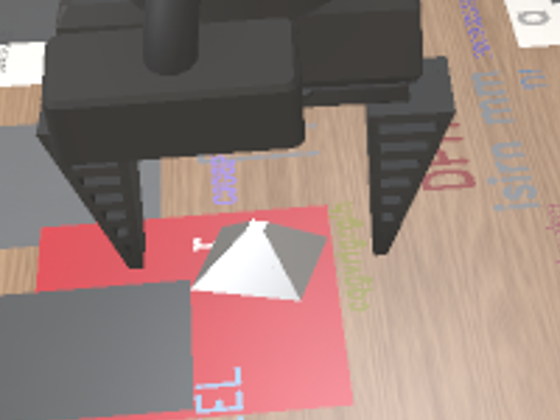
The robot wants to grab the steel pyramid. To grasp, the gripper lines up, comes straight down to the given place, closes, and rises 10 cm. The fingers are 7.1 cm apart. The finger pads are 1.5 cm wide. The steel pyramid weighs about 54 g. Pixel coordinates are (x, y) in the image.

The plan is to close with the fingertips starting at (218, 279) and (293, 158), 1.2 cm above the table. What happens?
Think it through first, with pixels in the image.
Way in: clear.
The fingers overlap it by 0.2 cm from their tips.
They meet a corner or a slope.
That's too steep for friction to hold.
Answer: It slips out of the fingers as they lift.
